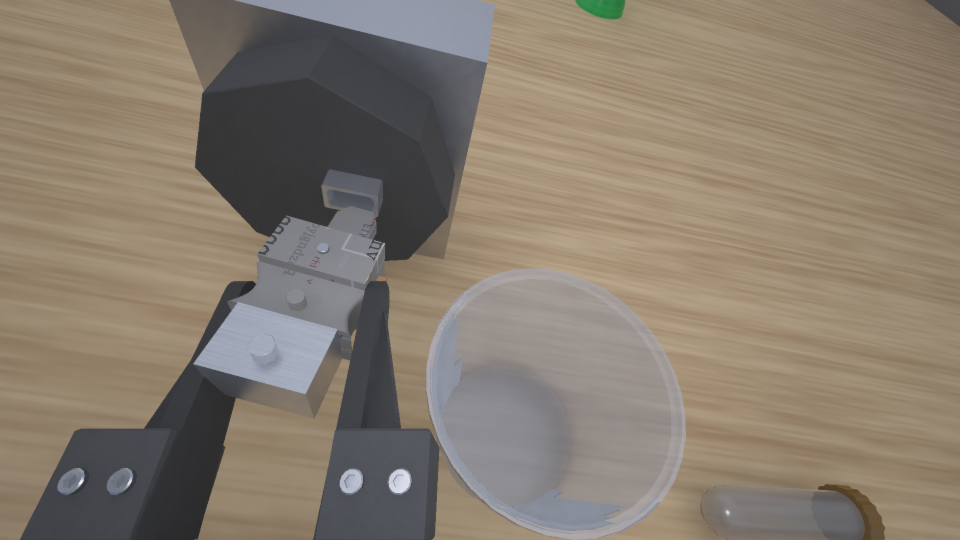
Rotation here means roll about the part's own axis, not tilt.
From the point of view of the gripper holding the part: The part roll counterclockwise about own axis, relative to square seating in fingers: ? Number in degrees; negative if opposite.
-11.4
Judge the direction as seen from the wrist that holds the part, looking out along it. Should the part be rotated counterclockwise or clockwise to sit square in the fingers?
counterclockwise
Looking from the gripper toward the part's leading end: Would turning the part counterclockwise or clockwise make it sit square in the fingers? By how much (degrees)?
counterclockwise, 11.4 deg
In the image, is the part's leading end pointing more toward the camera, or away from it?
away
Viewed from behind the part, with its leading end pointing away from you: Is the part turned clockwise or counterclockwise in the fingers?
clockwise
